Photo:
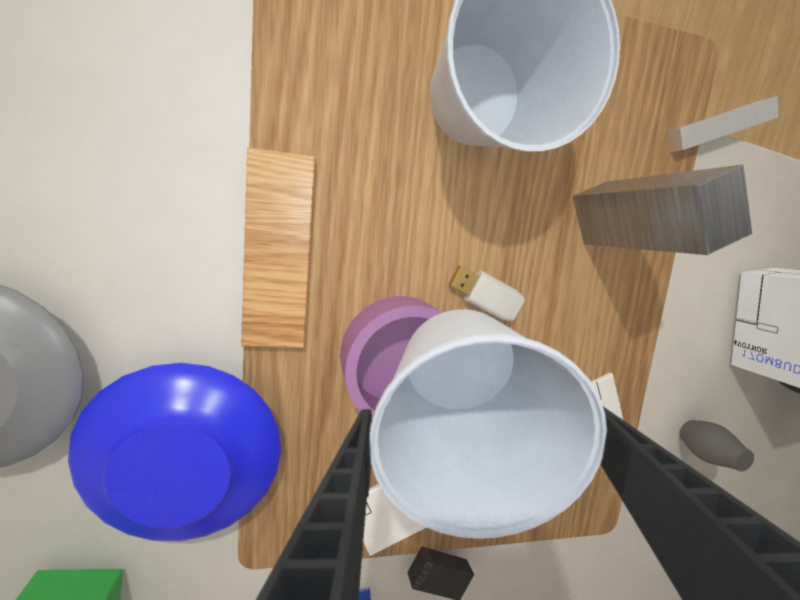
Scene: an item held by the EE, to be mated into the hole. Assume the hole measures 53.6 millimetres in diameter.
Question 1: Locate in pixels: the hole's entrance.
(410, 369)
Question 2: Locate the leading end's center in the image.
(459, 361)
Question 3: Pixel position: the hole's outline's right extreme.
(461, 365)
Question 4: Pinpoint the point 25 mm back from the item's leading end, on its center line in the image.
(469, 390)
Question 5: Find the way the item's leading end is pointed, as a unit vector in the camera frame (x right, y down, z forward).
[0.00, -0.31, 0.95]
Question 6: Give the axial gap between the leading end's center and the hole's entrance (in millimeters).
25.1
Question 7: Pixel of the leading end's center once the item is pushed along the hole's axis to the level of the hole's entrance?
(441, 345)
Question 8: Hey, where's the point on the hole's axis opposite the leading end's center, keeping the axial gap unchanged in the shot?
(425, 390)
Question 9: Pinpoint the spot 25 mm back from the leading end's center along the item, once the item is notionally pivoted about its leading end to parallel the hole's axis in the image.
(484, 383)
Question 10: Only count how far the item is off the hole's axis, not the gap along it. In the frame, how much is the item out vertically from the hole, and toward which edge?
11.6 mm, toward the top edge
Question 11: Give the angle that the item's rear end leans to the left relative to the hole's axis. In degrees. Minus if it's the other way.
13
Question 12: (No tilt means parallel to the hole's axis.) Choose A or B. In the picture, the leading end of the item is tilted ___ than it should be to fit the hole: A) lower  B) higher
B
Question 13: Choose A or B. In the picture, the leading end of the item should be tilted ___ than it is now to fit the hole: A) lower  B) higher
A
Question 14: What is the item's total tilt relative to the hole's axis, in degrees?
14
